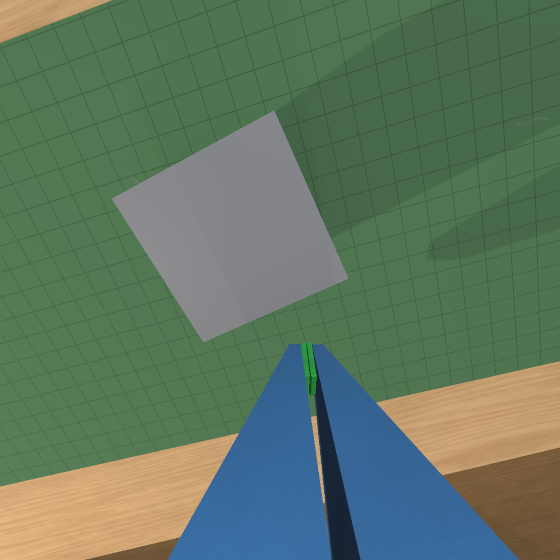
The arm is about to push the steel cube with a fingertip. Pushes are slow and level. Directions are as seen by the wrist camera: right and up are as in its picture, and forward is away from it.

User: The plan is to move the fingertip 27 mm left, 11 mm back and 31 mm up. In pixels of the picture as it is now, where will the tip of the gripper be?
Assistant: [232, 270]

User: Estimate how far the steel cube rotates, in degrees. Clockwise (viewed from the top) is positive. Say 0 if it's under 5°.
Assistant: 27

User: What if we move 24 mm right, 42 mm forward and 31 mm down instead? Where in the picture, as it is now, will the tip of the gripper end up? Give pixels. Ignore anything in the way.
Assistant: [346, 394]

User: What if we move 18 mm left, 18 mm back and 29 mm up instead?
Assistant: [255, 274]

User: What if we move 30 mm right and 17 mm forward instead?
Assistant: [370, 343]

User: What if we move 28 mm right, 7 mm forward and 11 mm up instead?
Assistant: [373, 319]
